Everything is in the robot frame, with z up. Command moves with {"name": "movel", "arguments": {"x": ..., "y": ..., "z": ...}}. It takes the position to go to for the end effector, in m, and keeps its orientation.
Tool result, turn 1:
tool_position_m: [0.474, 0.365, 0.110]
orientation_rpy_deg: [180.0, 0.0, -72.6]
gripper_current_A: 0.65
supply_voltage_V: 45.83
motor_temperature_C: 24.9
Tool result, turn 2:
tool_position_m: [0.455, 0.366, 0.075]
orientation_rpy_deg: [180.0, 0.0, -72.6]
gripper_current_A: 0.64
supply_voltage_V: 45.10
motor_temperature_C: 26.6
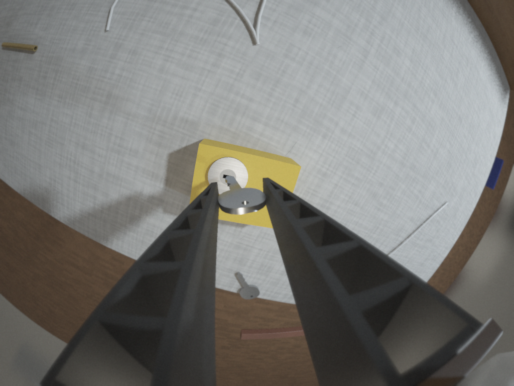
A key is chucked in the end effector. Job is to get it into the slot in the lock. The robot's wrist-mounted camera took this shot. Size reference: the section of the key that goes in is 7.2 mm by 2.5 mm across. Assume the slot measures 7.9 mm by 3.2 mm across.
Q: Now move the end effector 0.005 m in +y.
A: {"name": "movel", "arguments": {"x": 0.455, "y": 0.371, "z": 0.075}}

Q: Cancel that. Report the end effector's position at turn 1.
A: [0.474, 0.365, 0.110]
